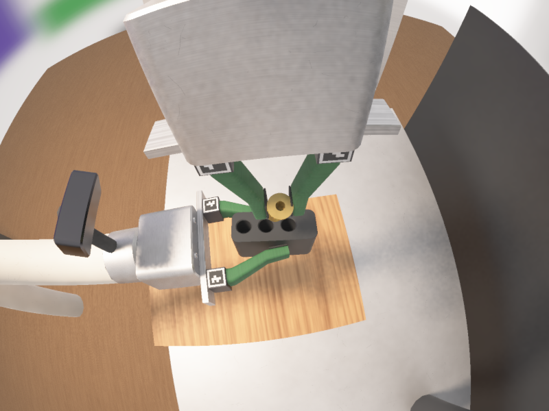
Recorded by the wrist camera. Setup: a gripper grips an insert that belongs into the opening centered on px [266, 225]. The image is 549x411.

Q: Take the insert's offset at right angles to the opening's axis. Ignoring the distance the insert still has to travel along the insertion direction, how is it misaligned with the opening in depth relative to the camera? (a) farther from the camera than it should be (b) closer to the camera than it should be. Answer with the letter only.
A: b
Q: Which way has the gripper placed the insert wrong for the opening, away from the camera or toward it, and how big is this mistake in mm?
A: Toward the camera, 5 mm.
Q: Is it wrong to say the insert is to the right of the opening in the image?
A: No
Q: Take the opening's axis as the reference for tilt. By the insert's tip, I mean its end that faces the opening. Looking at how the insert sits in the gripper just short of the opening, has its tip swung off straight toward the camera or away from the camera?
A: Its tip has swung 20° away from the camera.
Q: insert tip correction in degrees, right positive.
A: 6
